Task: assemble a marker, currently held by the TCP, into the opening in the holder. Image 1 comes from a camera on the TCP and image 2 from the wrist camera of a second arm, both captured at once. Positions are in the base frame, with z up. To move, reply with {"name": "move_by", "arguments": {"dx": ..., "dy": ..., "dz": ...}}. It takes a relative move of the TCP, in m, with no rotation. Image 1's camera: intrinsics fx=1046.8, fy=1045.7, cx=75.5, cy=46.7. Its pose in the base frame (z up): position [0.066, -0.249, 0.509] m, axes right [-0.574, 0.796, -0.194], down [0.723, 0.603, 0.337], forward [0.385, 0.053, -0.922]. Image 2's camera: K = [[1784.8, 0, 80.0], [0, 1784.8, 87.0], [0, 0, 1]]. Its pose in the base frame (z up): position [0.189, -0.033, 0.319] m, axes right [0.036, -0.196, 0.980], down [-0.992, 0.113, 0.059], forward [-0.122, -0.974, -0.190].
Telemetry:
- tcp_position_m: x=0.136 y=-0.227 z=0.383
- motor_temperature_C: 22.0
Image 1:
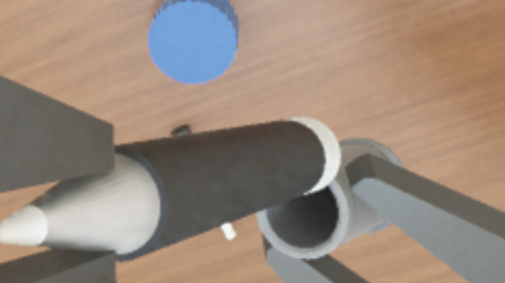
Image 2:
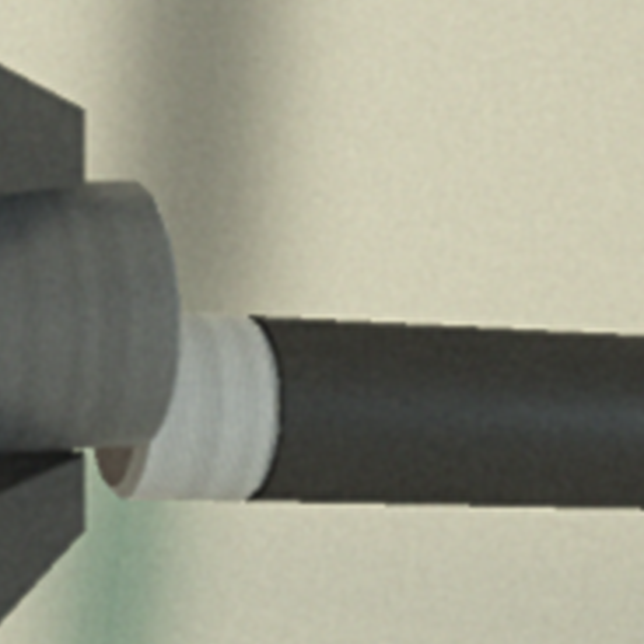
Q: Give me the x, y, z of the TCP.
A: x=0.136 y=-0.227 z=0.383
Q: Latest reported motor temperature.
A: 22.0 C
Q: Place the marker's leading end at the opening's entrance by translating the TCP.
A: {"name": "move_by", "arguments": {"dx": 0.010, "dy": 0.007, "dz": 0.003}}
